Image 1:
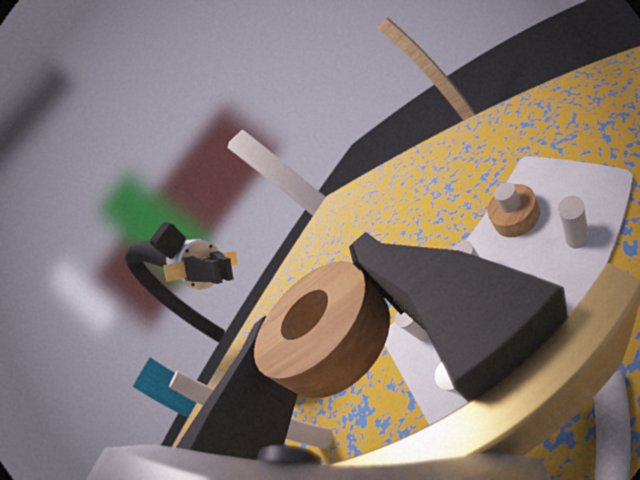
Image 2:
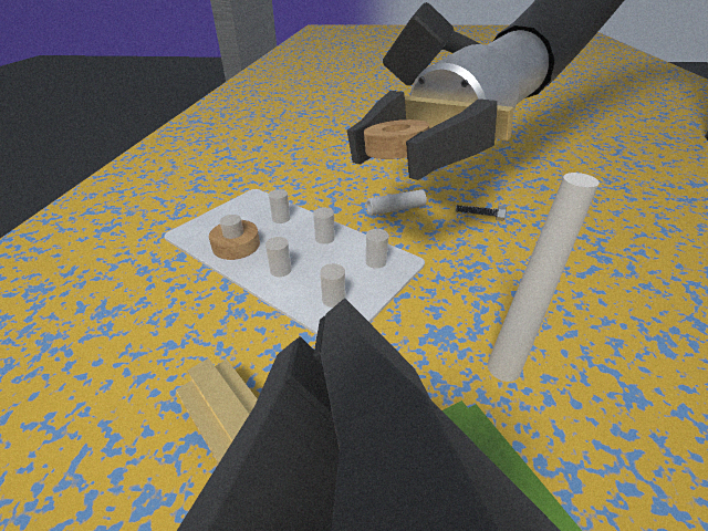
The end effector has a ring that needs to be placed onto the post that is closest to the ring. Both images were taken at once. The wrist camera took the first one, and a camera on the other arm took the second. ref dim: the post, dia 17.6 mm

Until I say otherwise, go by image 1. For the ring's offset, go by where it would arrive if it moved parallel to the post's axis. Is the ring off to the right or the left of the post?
It's off to the left.
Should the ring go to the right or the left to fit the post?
It should go to the right.
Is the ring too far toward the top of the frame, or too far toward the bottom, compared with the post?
Too far toward the bottom
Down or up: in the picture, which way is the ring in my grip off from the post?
down
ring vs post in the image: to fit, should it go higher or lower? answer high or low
high
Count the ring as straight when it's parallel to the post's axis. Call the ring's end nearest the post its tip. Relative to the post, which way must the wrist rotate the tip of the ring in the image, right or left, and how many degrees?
Right, 10 degrees
